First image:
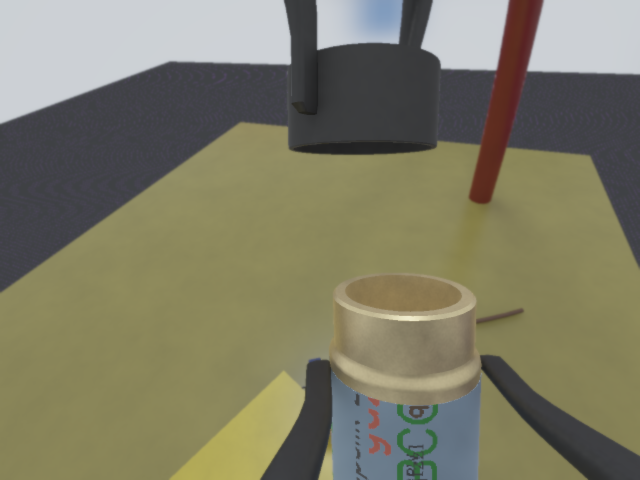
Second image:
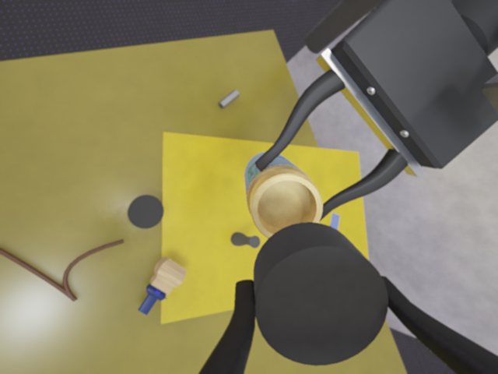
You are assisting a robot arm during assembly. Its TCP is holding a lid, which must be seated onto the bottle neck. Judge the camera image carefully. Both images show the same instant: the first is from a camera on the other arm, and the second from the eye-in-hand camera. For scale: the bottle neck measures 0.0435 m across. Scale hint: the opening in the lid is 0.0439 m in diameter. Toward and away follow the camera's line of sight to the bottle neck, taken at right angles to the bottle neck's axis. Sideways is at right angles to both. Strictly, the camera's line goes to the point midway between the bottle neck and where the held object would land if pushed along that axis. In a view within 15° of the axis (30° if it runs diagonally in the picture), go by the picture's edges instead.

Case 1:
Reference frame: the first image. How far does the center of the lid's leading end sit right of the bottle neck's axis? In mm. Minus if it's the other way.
-12.4

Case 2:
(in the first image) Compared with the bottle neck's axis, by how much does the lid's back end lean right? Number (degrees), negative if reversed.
2

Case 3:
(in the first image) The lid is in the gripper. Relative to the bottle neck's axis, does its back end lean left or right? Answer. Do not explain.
right

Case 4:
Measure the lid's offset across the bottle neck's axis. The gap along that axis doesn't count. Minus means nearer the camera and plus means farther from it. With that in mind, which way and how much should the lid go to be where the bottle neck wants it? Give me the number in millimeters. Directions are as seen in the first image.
-6.9 mm
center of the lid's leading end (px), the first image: [360, 149]
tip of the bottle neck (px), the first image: [401, 290]
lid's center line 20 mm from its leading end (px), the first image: [361, 85]
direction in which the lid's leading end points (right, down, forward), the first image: [0.00, 0.99, 0.14]
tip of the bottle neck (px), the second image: [287, 209]
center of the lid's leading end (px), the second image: [306, 272]
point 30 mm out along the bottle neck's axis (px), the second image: [298, 229]
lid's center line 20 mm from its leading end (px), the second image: [318, 301]
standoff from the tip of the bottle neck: 44.9 mm
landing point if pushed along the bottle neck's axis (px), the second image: [287, 231]
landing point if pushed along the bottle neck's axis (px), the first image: [363, 283]

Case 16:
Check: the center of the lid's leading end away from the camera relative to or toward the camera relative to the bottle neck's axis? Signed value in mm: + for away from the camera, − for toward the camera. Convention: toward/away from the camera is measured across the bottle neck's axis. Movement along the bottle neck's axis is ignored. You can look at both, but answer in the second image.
13.0

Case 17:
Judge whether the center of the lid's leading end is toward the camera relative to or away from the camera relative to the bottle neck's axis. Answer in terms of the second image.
away
